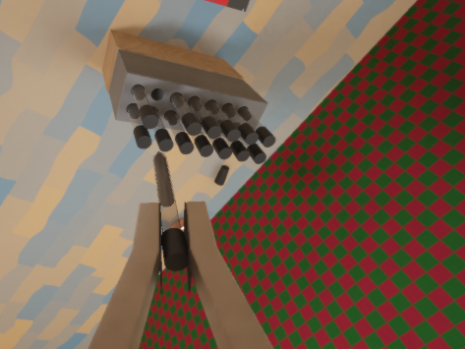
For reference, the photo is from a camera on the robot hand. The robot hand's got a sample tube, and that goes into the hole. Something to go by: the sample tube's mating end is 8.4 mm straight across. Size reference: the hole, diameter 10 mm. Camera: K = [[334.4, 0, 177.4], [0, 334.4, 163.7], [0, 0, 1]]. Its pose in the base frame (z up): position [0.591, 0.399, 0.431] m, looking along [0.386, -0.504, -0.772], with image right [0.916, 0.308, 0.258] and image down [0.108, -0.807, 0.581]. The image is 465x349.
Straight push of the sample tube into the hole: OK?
Not yet. Tilt the sample tube's tail end 5 degrees right and 7 degrees away from the camera, pivoting on its tip. Shift the sample tube 15 mm right and 2 mm toward the camera. Then guide it straight in.

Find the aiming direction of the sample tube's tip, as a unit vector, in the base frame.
[0.15, -0.04, -0.99]

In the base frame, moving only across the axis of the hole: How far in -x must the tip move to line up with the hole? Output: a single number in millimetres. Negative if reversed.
-11

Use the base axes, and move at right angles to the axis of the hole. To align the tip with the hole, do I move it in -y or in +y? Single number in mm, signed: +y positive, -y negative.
11
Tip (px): [158, 152]
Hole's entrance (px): [157, 94]
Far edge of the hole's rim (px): [159, 100]
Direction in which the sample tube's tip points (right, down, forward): [-0.13, -0.52, 0.84]
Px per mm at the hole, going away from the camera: 1.2
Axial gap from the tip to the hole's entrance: 65 mm
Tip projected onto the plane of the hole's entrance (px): [140, 104]
